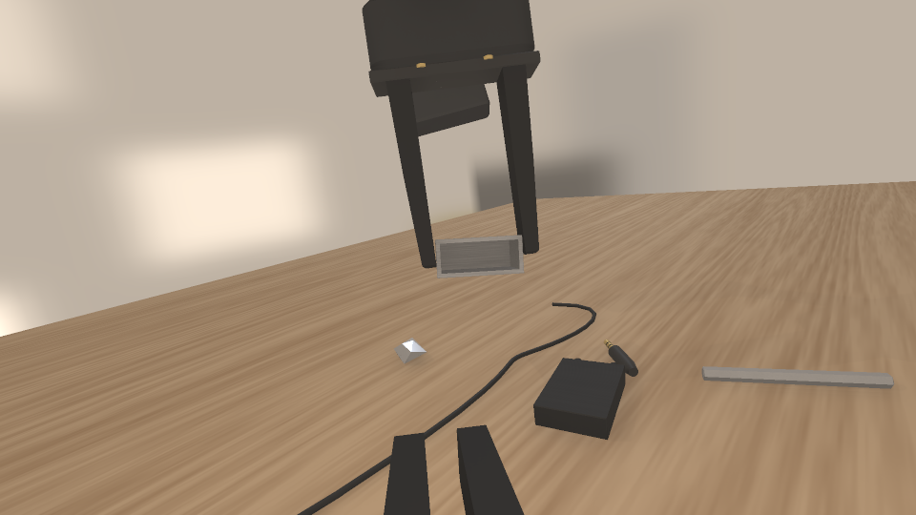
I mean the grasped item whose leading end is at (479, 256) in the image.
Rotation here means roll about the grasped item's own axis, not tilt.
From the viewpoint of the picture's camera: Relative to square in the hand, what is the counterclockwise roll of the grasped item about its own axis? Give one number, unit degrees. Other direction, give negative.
-5
